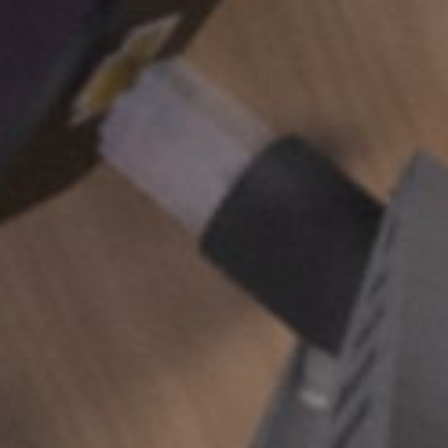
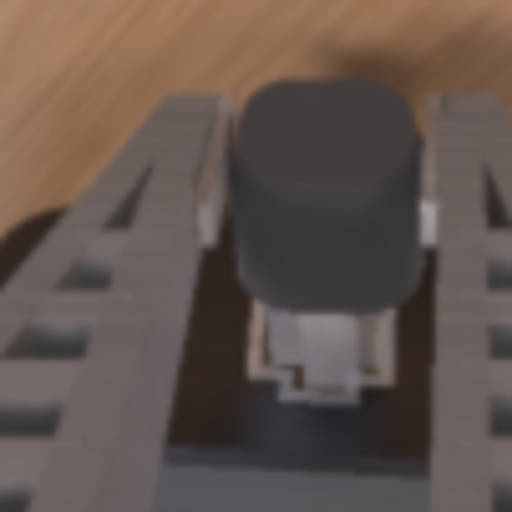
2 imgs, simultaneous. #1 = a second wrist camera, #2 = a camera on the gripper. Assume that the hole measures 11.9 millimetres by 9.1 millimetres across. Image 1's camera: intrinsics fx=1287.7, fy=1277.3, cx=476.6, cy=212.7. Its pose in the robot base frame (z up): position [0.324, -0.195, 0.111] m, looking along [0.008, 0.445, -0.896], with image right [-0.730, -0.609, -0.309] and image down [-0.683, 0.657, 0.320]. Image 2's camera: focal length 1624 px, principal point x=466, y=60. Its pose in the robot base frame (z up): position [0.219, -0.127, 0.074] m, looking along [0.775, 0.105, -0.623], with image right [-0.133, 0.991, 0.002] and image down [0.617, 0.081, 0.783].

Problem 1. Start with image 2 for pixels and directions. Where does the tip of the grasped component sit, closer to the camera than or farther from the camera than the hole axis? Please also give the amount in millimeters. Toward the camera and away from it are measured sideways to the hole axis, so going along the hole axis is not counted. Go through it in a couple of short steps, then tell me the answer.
Image 2: tip at x=333, y=336, hole at x=322, y=340
Image 1: tip at x=137, y=101, hole at x=125, y=69
Let g be the gap along the axis, d the offset away from image 2's camera, and s the offset to the right in image 2
s ≈ 1.1 mm
In image 2 it looks 0.5 mm out along the axis: 0.48 g + 0.88 d - 0.01 s = 0.5
In image 1 it looks 3.2 mm out along the axis: 0.96 g + 0.24 d + 0.13 s = 3.2
Solving: g = 3.5 mm, d = -1.3 mm
Answer: 1.3 mm closer
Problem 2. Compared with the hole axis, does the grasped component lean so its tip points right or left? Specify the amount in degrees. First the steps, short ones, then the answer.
Tip at x=333, y=336
30 mm back along its center line: x=328, y=168
If it were straight, that would be at x=359, y=161
The difference has a component of 29.6 px left
At about 12.07 px/mm, that's 29.6 / 12.07 = 2.5 mm
Its tail end leans asin(2.5 / 30) = 5° that way, so its tip points right
Answer: 5° right
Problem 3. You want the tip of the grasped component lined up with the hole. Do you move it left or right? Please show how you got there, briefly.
Tip at x=333, y=336, hole at x=322, y=340
Gap along the axis ≈ 3.5 mm
Pushed straight in, it lands at x=331, y=353
Its miss has a component of 11.0 px right
Scale that way ≈ 10.07 px/mm
Offset = 11.0 / 10.07 = 1.1 mm
Answer: left
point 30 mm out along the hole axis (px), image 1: x=331, y=261
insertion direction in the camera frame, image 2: [-0.13, 0.62, 0.78]
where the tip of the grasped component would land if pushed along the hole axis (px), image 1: x=112, y=79
